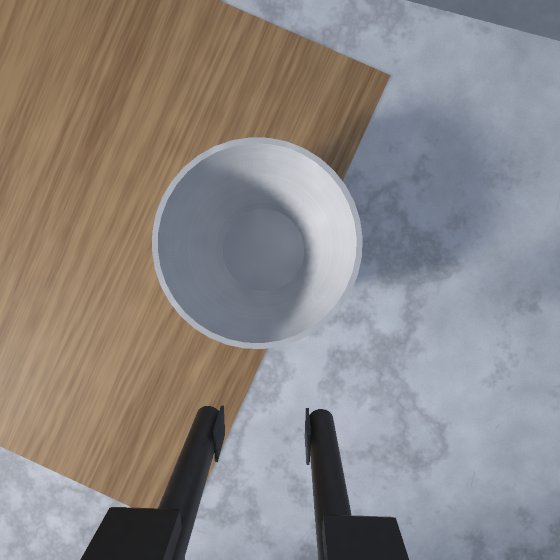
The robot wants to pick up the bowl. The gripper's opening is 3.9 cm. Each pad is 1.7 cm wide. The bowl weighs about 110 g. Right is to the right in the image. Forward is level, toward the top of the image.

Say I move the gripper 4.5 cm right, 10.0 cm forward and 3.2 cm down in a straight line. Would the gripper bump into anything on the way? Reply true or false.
false
